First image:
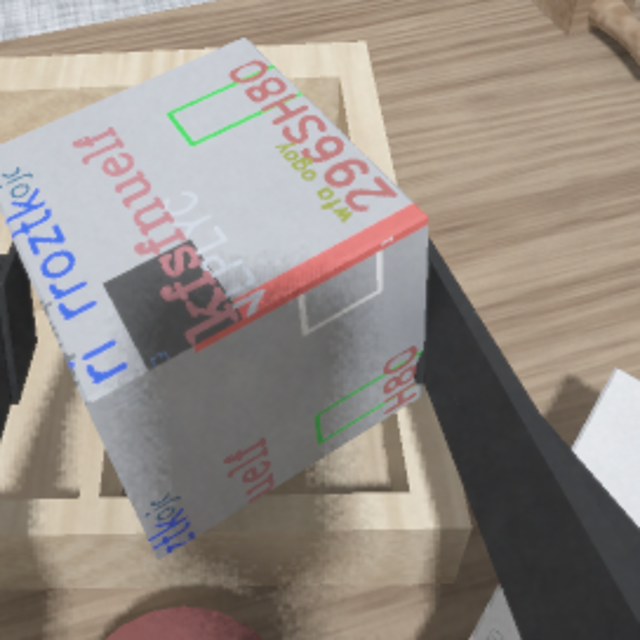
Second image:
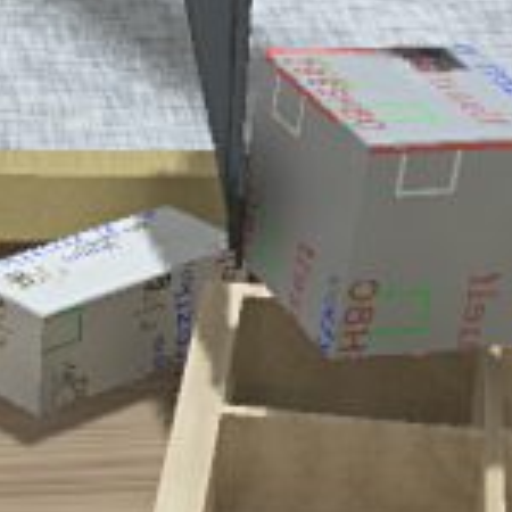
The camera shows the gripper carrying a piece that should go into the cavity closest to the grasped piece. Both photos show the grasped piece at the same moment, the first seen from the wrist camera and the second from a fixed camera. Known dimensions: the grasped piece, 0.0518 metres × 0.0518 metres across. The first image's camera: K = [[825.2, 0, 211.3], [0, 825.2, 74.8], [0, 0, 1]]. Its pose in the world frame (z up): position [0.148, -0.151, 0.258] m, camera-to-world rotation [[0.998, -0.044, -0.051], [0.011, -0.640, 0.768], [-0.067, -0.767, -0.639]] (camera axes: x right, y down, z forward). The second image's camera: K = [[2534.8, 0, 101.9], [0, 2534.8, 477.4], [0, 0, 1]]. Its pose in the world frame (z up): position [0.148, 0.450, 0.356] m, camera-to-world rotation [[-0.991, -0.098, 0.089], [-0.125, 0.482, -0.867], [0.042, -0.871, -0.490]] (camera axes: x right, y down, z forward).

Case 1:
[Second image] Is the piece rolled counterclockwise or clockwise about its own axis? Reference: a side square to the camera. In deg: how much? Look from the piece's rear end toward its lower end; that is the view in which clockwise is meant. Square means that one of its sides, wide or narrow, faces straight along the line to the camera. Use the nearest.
counterclockwise, 31°
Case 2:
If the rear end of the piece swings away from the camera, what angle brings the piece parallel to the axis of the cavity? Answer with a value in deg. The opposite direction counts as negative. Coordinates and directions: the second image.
0
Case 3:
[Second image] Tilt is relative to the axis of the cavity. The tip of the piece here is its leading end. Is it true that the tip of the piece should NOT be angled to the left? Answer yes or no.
yes
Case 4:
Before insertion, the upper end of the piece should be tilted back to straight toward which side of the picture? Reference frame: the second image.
Left
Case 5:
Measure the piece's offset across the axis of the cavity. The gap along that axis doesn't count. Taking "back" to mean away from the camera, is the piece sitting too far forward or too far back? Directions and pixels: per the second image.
too far back
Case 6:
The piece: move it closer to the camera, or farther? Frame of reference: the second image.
Closer
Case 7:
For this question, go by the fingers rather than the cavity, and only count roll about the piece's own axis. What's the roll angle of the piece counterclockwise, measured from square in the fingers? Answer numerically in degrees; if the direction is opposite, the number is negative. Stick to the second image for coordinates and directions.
26
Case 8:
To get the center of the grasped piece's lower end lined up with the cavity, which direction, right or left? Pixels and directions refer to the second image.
left
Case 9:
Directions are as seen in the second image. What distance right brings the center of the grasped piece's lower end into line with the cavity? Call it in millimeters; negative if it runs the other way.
-4
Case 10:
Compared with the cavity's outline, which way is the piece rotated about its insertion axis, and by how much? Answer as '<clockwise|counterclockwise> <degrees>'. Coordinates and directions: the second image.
counterclockwise 28
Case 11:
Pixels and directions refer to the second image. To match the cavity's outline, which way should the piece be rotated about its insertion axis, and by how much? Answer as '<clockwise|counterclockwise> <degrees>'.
clockwise 28
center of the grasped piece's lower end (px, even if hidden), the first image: (224, 357)
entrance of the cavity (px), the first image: (249, 355)
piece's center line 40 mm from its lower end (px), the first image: (190, 220)
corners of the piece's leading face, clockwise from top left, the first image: (56, 323), (270, 213), (417, 396), (160, 556)
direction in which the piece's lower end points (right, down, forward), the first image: [0.14, 0.76, 0.63]
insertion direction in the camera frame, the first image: [0.07, 0.77, 0.64]
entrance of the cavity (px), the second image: (358, 359)
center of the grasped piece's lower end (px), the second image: (384, 298)
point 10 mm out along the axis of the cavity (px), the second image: (362, 318)
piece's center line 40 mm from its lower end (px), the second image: (416, 131)
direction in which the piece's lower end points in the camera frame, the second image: [-0.12, 0.86, 0.50]
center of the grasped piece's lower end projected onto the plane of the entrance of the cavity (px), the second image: (379, 346)
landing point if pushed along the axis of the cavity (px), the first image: (227, 390)
